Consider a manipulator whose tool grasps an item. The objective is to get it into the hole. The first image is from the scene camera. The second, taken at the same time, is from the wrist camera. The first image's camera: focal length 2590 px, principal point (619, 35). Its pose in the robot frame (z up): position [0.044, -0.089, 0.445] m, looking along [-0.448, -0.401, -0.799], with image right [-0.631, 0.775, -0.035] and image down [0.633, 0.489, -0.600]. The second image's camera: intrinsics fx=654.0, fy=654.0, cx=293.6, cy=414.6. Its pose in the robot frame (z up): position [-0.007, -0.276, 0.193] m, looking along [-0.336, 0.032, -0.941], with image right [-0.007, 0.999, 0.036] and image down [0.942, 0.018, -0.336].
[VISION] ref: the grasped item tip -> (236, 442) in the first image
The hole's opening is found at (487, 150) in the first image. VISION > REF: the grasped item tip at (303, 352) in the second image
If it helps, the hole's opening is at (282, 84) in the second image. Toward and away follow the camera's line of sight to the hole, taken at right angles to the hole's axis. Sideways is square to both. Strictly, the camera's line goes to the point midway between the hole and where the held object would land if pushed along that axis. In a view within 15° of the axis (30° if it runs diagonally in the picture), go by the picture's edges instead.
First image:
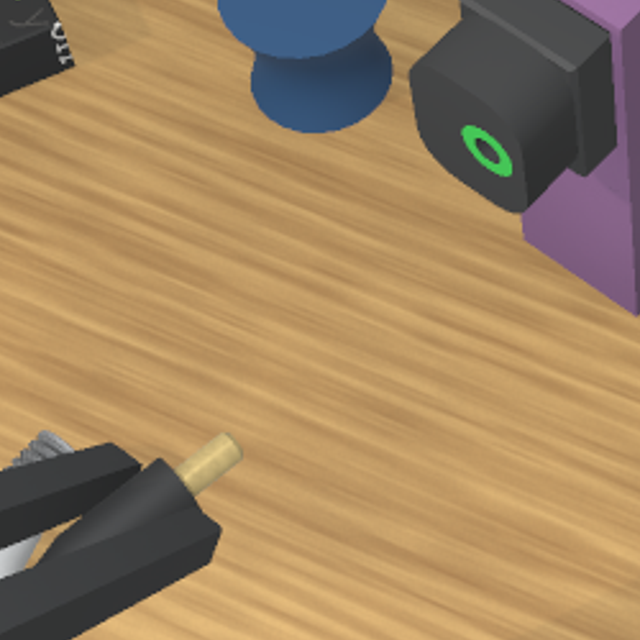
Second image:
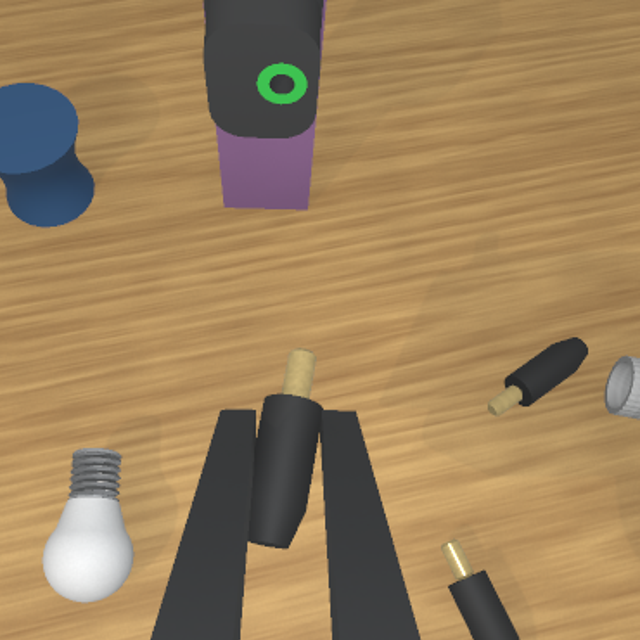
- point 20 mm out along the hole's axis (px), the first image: (409, 228)
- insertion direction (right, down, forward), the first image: [0.63, -0.63, 0.45]
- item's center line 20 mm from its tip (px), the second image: (285, 450)
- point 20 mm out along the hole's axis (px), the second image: (280, 155)
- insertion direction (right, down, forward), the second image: [0.01, -0.94, 0.34]
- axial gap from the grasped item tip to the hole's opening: 67 mm
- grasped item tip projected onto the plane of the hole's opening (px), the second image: (303, 86)
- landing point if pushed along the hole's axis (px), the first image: (509, 166)

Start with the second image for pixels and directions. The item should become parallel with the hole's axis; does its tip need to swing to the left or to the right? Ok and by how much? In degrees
10 degrees left

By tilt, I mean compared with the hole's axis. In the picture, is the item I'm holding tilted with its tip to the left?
No

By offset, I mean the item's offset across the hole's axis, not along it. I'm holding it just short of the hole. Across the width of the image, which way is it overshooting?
To the right.

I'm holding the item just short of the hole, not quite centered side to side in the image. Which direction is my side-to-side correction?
Leftward.

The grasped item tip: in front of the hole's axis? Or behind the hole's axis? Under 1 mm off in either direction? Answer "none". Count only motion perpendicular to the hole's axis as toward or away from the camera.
none

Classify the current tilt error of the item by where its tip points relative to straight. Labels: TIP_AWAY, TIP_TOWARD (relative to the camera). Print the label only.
TIP_TOWARD

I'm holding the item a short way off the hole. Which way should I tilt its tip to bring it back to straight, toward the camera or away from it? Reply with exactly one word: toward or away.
away
